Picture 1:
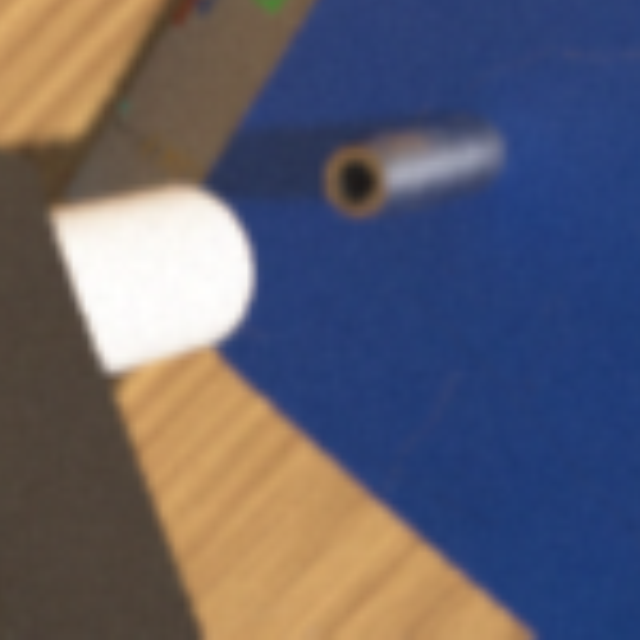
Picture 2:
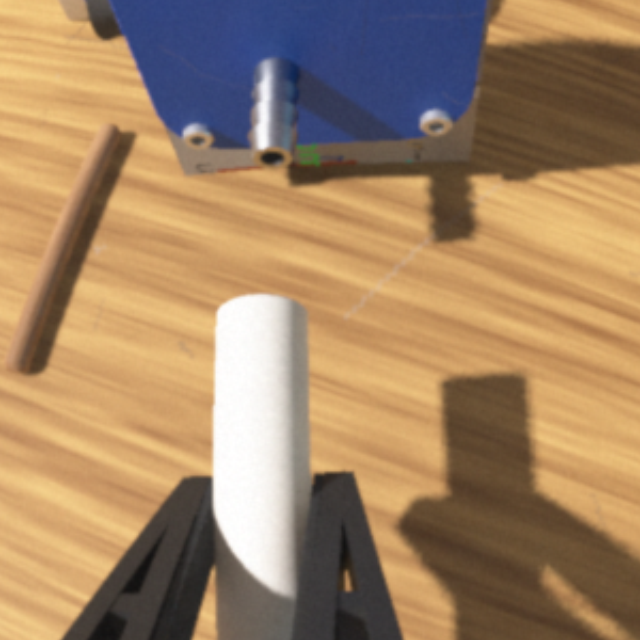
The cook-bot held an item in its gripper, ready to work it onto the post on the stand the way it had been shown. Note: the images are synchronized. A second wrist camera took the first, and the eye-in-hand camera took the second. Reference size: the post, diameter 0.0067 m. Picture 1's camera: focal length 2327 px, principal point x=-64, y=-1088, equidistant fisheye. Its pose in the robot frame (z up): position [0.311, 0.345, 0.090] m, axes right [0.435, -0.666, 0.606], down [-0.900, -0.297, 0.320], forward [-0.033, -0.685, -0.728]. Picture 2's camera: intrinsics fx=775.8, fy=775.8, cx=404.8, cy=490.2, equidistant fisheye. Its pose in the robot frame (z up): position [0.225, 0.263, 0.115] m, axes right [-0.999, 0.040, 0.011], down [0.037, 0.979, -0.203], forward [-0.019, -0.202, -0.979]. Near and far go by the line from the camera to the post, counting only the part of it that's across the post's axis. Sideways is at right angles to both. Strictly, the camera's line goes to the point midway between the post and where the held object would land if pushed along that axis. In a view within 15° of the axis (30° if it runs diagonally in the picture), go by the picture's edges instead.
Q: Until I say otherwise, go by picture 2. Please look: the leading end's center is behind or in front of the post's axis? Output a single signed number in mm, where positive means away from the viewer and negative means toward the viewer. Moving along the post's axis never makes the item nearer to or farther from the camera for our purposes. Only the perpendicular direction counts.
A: -3.4

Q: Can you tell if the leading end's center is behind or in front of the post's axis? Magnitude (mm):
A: In front, 3.4 mm

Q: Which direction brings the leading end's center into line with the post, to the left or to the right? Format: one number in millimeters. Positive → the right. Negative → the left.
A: 0.4

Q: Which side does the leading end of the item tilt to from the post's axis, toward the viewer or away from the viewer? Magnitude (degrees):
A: Toward, 0.1°

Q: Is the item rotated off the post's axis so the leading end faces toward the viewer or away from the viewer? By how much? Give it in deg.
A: Toward, 0.1°
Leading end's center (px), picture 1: x=181, y=266
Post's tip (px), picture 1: x=356, y=181
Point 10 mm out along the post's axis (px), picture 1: x=277, y=201
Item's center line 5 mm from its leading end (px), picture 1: x=131, y=279
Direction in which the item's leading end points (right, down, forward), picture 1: [0.67, 0.29, 0.68]
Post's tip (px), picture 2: x=272, y=158
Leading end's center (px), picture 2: x=263, y=313
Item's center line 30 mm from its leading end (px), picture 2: x=264, y=575
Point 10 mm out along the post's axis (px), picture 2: x=269, y=220
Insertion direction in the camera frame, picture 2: [-0.04, -0.98, 0.20]
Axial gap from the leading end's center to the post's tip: 24.7 mm
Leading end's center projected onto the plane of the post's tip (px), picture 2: x=269, y=143
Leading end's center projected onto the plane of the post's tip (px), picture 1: x=389, y=211
